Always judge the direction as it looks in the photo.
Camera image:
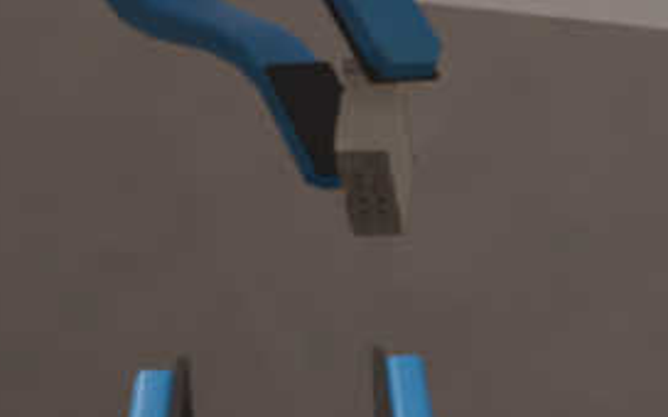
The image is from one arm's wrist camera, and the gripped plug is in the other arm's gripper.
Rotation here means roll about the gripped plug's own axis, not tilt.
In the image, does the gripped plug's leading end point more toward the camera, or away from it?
toward
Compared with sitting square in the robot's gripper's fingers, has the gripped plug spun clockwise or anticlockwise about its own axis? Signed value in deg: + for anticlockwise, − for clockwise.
30
